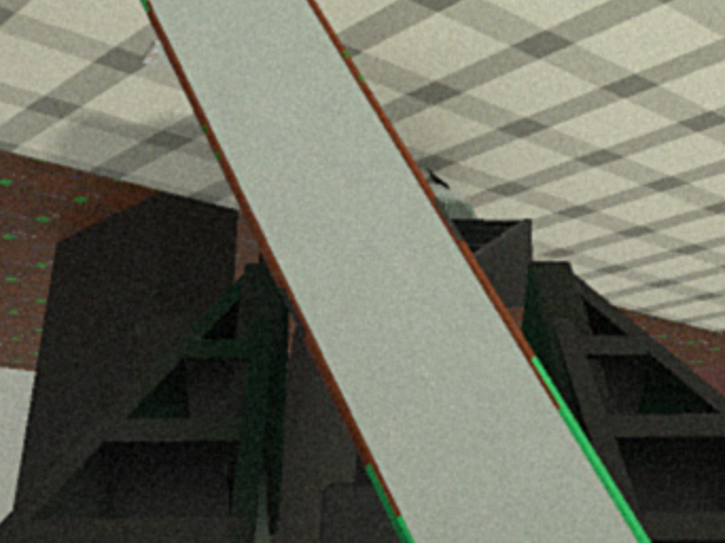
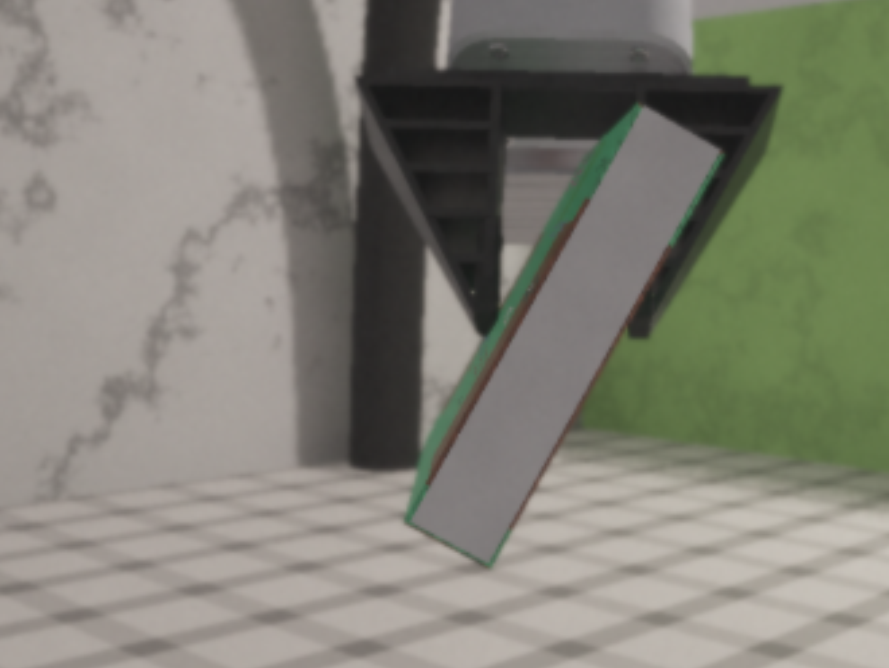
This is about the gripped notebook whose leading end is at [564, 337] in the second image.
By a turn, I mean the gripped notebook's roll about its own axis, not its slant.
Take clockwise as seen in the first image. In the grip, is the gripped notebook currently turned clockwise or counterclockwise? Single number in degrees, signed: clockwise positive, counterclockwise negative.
-28
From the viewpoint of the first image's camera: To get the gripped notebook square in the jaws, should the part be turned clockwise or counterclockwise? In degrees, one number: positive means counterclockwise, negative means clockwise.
-28
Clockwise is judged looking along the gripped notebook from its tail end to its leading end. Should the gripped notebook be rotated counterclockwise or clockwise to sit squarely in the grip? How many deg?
28° clockwise
